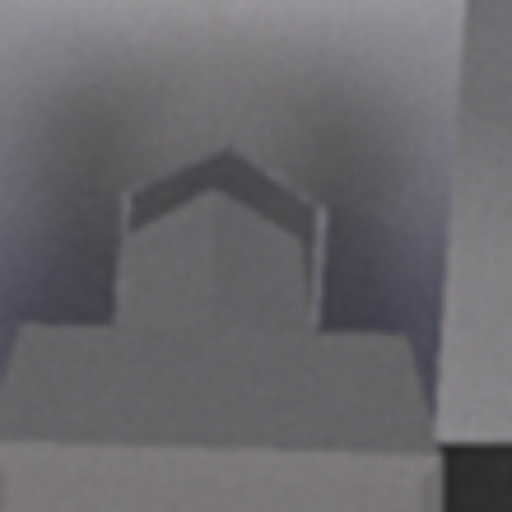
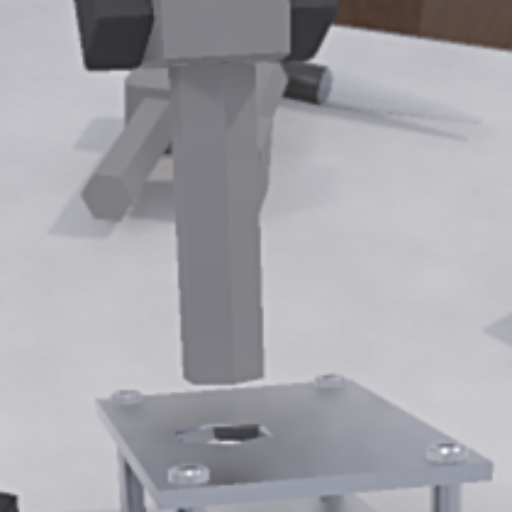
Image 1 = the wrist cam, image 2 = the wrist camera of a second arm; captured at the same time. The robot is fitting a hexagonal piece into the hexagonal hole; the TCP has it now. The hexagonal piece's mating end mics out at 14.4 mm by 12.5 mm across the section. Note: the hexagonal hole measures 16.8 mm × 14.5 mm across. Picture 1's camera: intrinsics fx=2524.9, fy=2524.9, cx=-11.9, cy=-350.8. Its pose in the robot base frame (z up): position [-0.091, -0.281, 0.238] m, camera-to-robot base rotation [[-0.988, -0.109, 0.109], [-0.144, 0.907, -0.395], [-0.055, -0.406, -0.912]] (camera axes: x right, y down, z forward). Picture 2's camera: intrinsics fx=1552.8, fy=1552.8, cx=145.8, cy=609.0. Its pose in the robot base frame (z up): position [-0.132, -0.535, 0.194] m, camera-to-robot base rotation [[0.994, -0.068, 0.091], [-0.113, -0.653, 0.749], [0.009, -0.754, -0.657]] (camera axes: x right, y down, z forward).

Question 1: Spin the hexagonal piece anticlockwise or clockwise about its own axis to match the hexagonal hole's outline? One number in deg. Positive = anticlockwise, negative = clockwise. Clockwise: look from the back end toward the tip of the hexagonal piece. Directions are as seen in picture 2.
-4
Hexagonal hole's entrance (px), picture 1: [220, 258]
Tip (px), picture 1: [213, 287]
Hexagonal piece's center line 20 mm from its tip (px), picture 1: [213, 361]
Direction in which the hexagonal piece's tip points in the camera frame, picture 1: [0.09, 0.01, 1.00]
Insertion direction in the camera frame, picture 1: [0.09, 0.01, 1.00]
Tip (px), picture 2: [223, 378]
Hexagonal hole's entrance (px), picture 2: [222, 433]
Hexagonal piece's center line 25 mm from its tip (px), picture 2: [217, 227]
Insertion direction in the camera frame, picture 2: [0.05, 0.95, 0.31]
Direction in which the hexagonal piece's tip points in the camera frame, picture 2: [0.05, 0.95, 0.31]
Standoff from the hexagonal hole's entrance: 9.4 mm
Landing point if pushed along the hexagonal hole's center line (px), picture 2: [225, 433]
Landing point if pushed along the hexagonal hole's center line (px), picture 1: [213, 257]
